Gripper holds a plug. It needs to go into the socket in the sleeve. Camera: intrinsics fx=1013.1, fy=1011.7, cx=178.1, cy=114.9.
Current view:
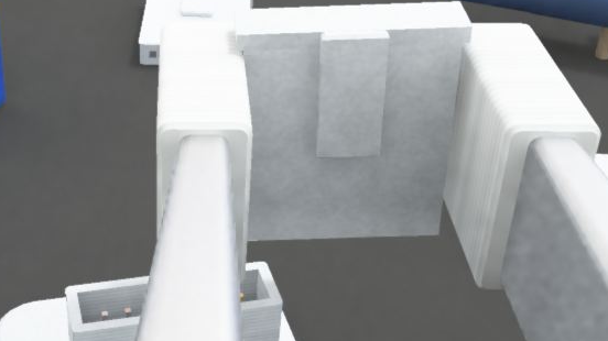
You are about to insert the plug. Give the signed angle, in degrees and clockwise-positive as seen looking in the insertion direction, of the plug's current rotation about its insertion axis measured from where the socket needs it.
+12°
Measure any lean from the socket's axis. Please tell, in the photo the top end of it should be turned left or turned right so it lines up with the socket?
right
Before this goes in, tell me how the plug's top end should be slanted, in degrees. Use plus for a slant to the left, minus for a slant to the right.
-3°
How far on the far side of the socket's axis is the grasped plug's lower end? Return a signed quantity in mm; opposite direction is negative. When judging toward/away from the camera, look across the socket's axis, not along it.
4.8
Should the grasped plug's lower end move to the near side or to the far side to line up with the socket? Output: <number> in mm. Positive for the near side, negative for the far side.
4.8
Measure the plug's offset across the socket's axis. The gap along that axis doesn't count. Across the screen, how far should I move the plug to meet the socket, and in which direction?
20.4 mm to the left
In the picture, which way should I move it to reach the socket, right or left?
left
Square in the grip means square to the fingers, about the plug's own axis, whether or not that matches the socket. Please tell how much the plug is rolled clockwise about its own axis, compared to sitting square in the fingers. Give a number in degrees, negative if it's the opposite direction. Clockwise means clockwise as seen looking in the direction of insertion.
0
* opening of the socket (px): (173,295)
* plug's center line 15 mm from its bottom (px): (344,127)
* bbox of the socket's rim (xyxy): [76, 268, 270, 323]
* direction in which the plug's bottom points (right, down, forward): [0.04, 0.84, 0.54]
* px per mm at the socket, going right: 7.7
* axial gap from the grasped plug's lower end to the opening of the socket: 9.6 mm
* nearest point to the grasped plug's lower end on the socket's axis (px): (174,237)
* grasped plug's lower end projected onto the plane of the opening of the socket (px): (331,282)
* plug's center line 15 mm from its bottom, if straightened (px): (350,125)
